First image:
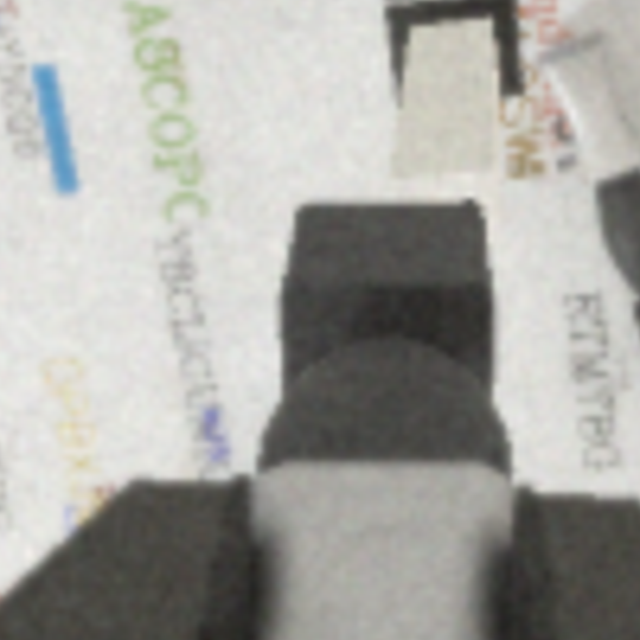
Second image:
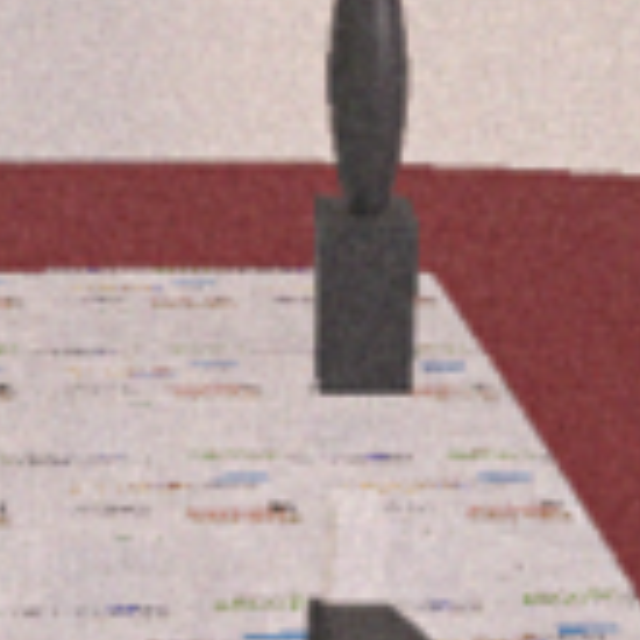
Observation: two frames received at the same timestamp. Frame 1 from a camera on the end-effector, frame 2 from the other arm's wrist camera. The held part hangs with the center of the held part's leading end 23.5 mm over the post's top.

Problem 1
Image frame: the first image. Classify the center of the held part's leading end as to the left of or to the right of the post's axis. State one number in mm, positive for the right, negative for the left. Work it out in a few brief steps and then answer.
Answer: Leading end at (390,275), post at (444,212)
Gap along the axis ≈ 23.5 mm
Pushed straight on, it lands at (400,193)
Its miss has a component of 45.6 px to the left
Scale that way ≈ 10.48 px/mm
Offset = 45.6 / 10.48 = 4.4 mm
=> -4.4
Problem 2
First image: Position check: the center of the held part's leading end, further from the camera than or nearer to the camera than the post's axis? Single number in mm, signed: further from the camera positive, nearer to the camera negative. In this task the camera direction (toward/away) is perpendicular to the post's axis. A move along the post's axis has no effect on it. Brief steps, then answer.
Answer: The first image: leading end at (390,275), post at (444,212)
The second image: leading end at (361,374), post at (358,506)
Let g be the gap along the axis, d the offset away from the first image's camera, and s the offset to the right in the first image
s ≈ -4.4 mm
In the first image it looks 5.6 mm out along the axis: 0.31 g + 0.95 d + 0.03 s = 5.6
In the second image it looks 18.4 mm out along the axis: 0.87 g + 0.01 d + 0.48 s = 18.4
Solving: g = 23.6 mm, d = -1.7 mm
=> -1.7
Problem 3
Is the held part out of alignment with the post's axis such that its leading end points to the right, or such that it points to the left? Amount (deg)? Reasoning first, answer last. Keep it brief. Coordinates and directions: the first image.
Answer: Leading end at (390,275)
50 mm back along its center line: (382,511)
If it were straight, that would be at (355,545)
The difference has a component of 23.8 px to the right
At about 16.18 px/mm, that's 23.8 / 16.18 = 1.5 mm
Its tail end leans asin(1.5 / 50) = 2° that way, so its leading end points to the left
=> left, 2°
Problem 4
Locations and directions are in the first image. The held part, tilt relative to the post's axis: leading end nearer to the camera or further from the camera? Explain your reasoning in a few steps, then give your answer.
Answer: Leading end at (390,275)
50 mm back along its center line: (382,511)
If it were straight, that would be at (355,545)
The difference has a component of 36.2 px nearer to the camera
At about 14.42 px/mm, that's 36.2 / 14.42 = 2.5 mm
Its tail end leans asin(2.5 / 50) = 3° that way, so its leading end points further from the camera
=> further
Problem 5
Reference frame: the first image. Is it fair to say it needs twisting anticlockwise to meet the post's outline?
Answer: Yes
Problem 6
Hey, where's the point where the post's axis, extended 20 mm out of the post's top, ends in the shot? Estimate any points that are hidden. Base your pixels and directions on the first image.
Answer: (440,283)
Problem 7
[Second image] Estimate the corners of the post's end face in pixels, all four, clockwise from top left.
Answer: (329,489), (377,489), (389,522), (339,523)
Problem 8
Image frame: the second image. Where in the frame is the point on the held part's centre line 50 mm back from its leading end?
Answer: (367,18)
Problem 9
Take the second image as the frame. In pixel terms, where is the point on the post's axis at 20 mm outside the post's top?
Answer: (370,385)
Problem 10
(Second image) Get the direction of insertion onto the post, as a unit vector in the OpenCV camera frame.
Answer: [0.01, 0.86, 0.50]
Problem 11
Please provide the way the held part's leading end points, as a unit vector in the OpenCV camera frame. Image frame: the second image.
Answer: [0.05, 0.88, 0.47]
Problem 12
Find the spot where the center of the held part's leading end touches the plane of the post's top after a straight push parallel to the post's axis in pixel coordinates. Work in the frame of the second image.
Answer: (347,519)
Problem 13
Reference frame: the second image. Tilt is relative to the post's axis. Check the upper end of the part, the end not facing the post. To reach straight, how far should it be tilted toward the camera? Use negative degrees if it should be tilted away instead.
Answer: 2°
